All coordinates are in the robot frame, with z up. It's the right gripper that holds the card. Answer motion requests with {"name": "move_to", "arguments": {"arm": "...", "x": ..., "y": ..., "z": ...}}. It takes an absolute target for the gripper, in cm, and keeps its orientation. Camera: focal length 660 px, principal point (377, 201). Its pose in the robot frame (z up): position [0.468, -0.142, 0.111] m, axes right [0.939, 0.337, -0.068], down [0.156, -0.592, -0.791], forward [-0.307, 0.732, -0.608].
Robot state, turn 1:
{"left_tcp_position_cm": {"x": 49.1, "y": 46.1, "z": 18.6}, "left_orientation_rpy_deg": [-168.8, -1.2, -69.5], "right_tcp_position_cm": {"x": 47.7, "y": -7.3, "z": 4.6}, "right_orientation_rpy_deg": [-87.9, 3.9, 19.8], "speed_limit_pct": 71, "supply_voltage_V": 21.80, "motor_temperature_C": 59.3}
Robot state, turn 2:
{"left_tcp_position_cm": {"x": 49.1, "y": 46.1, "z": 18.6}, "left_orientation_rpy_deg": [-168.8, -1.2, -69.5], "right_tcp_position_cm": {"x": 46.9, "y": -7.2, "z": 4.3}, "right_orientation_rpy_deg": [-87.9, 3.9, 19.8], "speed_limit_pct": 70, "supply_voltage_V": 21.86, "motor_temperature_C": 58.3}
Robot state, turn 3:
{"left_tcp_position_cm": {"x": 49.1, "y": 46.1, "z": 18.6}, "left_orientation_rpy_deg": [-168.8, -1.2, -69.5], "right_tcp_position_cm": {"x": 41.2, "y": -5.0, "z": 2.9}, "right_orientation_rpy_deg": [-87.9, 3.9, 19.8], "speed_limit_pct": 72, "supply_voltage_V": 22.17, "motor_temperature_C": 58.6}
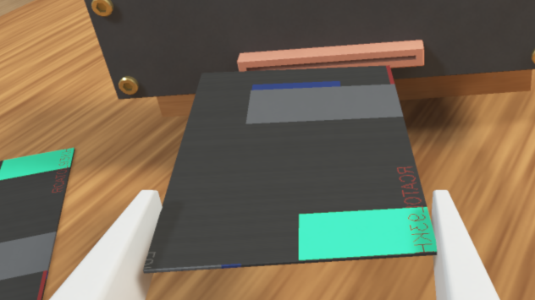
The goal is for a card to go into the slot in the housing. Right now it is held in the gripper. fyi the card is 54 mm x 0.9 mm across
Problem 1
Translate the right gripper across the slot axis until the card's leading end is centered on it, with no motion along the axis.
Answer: {"name": "move_to", "arguments": {"arm": "right", "x": 42.0, "y": -4.7, "z": 2.1}}
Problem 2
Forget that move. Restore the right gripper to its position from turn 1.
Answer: {"name": "move_to", "arguments": {"arm": "right", "x": 47.7, "y": -7.3, "z": 4.6}}
